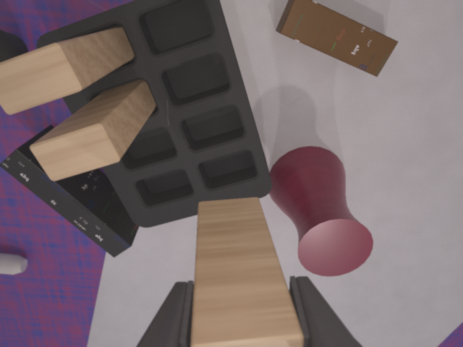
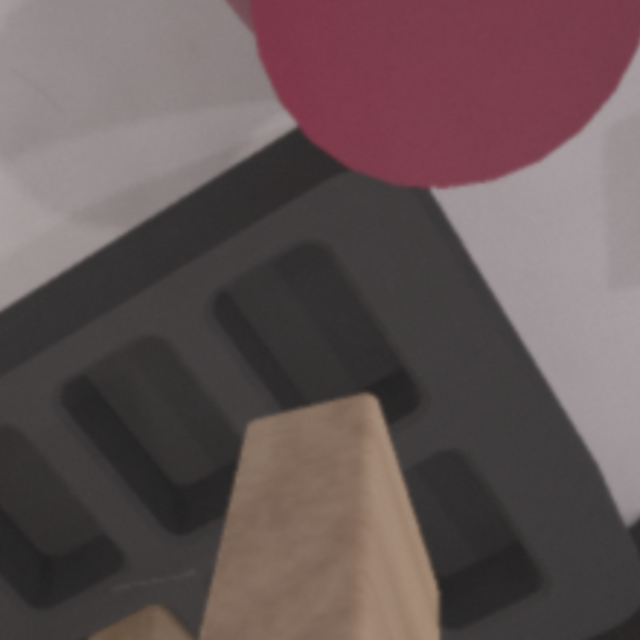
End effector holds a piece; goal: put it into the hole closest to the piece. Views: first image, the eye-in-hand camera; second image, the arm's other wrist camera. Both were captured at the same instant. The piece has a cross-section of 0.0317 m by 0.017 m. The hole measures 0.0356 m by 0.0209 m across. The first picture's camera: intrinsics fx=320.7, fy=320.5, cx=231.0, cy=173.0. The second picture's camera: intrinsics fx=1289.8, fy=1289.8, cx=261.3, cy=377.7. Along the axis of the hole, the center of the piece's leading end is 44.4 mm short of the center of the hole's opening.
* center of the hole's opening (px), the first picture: (227, 171)
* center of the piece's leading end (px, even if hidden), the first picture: (229, 212)
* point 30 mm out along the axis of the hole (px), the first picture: (227, 196)
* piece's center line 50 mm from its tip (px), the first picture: (237, 278)
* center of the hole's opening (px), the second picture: (319, 358)
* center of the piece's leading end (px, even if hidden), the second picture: (344, 508)
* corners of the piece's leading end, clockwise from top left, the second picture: (252, 423), (369, 395), (432, 589), (321, 612)
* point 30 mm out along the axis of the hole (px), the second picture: (329, 457)
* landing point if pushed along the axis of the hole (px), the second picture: (326, 351)
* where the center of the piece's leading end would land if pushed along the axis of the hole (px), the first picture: (229, 173)
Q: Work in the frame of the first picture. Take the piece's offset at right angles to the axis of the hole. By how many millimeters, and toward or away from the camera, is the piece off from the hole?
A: 1.4 mm away from the camera.
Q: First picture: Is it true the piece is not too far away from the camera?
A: No
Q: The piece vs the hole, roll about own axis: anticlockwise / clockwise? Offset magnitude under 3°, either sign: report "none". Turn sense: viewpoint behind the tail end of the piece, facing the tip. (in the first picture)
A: clockwise
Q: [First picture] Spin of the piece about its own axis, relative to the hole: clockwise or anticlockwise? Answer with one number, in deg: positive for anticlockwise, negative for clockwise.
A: -14
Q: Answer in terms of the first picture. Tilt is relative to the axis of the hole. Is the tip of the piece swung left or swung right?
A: It's swung left.
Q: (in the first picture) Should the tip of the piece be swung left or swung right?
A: It should be swung right.
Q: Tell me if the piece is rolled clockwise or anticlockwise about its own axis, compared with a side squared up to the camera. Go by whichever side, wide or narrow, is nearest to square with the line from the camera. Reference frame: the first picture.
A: clockwise
